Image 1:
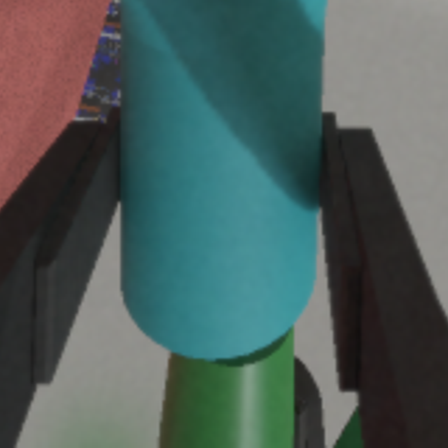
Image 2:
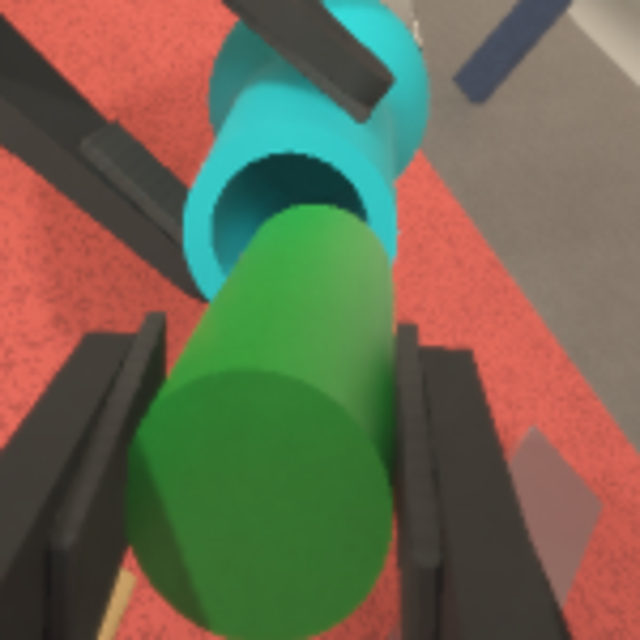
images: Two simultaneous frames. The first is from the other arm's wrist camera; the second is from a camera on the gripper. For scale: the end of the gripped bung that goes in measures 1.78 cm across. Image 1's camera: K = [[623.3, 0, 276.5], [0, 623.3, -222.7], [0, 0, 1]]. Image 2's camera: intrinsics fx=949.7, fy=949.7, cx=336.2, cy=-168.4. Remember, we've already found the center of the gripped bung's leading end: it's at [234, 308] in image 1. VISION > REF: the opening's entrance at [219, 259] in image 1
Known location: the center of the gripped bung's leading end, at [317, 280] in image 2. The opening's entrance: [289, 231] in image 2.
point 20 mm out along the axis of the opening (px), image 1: [217, 402]
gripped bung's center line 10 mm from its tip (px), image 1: [229, 380]
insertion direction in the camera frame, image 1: [0.03, -0.99, -0.10]
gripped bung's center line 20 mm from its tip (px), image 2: [285, 397]
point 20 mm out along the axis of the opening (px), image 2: [270, 325]
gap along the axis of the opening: 10.0 mm
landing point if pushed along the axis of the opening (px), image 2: [322, 238]
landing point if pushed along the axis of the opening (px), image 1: [236, 238]
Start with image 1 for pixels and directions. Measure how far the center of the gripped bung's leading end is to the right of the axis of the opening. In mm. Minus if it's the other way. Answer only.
2.1
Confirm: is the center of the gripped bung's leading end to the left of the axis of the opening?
no
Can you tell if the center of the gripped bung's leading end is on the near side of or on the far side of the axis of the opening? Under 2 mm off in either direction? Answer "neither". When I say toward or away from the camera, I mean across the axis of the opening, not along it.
far side
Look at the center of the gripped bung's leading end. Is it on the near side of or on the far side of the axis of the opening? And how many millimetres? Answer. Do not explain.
far side, 3.2 mm
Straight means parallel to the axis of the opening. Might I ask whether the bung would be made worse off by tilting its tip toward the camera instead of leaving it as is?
No
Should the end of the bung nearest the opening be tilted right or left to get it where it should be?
left
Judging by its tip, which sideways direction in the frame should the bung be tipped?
Left
